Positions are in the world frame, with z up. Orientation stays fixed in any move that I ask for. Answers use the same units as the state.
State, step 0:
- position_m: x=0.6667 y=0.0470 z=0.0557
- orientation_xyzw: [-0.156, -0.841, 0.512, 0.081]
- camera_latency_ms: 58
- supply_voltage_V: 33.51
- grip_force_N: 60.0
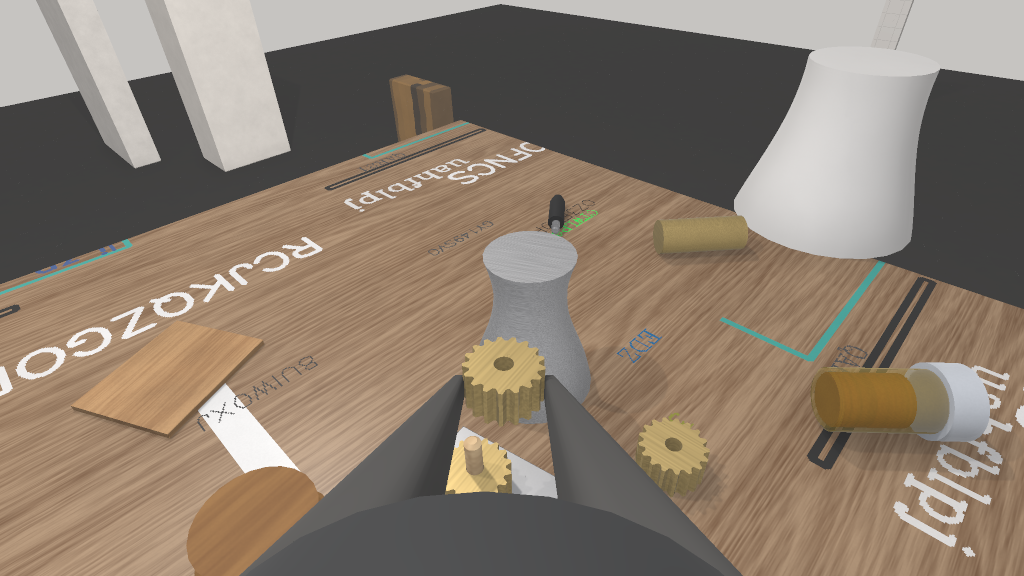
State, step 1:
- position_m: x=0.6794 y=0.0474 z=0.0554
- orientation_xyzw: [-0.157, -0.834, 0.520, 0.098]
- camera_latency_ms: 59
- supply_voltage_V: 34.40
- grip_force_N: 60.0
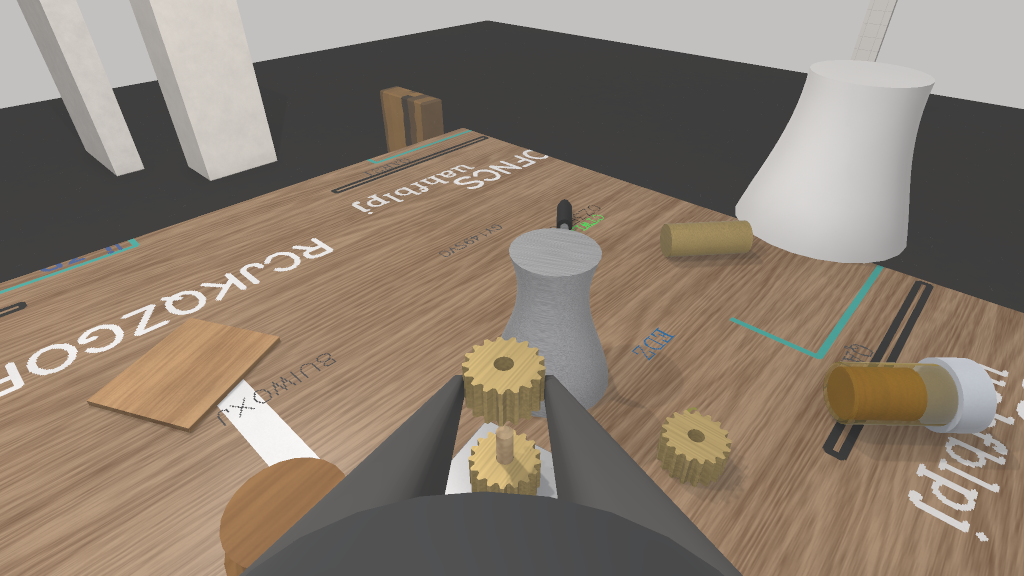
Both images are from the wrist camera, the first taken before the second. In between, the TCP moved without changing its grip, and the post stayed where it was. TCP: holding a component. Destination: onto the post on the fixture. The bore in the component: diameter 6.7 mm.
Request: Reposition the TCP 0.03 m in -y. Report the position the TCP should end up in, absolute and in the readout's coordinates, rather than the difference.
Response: x=0.6794 y=0.0174 z=0.0554
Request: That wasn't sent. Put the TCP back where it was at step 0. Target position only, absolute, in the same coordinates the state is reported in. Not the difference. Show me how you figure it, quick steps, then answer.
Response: Now at x=0.6794 y=0.0474 z=0.0554
Move by x=-0.0127 y=-0.0004 z=0.0003
x: 0.6794 - 0.0127 = 0.6667
y: 0.0474 - 0.0004 = 0.0470
z: 0.0554 + 0.0003 = 0.0557
Answer: x=0.6667 y=0.0470 z=0.0557
